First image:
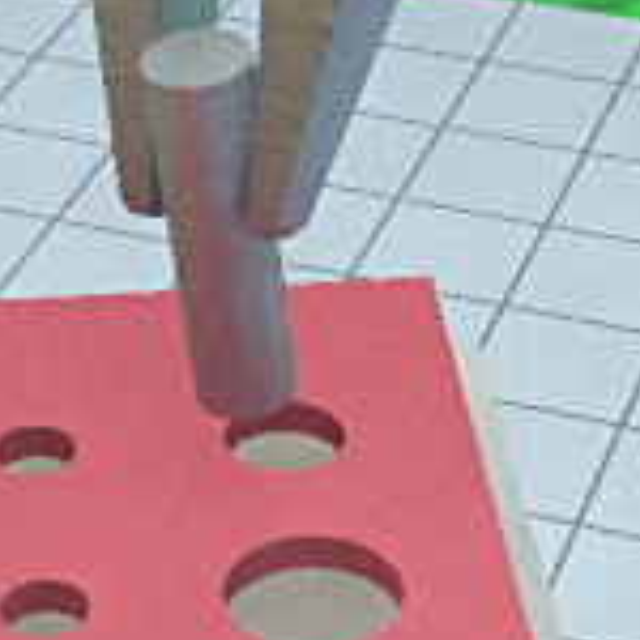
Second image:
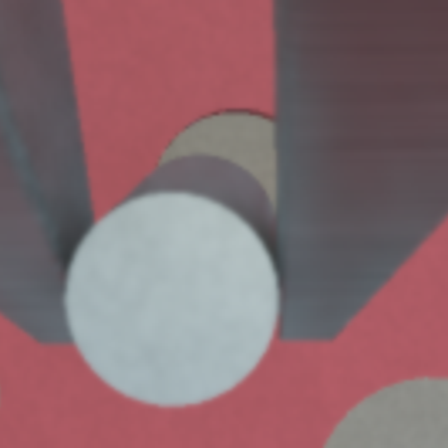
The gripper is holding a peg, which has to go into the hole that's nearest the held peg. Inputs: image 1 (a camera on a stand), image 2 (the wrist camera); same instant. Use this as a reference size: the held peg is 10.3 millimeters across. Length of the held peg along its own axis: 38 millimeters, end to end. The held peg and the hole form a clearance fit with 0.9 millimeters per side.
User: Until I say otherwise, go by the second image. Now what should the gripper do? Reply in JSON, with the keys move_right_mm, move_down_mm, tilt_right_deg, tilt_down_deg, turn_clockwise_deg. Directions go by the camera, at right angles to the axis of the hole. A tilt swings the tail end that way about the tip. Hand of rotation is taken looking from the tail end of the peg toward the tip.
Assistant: {"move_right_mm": 2.9, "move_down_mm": -2.7, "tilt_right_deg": 4, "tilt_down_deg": -6, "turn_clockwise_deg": 0}
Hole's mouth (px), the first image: (284, 435)
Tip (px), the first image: (246, 387)
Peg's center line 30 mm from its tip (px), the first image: (208, 134)
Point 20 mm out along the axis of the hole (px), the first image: (285, 267)
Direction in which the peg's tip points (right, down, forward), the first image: [0.12, 0.77, 0.62]
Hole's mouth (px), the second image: (238, 196)
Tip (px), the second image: (200, 232)
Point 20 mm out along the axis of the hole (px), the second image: (257, 183)
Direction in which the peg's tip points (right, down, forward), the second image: [0.01, -0.19, 0.98]
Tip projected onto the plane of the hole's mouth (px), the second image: (196, 235)
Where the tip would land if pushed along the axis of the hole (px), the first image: (246, 441)
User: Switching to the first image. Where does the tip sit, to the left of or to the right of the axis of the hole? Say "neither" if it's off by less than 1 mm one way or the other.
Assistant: Left
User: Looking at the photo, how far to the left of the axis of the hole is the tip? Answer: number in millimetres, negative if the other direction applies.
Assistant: 3.8
